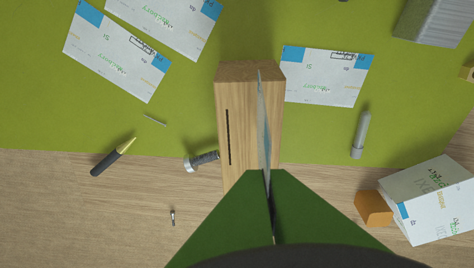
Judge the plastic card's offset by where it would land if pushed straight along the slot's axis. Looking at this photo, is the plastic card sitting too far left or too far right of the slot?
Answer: It's sitting too far right.
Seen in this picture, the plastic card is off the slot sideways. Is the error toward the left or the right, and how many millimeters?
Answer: Toward the right, 23.2 mm
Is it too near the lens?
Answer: Yes
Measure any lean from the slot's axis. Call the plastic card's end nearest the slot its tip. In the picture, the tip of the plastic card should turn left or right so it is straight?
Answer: left
